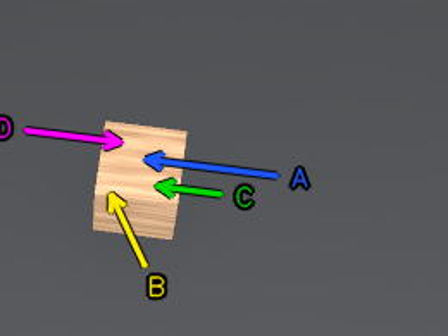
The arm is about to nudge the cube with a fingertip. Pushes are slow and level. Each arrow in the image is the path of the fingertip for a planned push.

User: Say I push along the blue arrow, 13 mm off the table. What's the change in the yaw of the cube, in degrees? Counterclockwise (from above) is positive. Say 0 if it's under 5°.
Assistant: 40
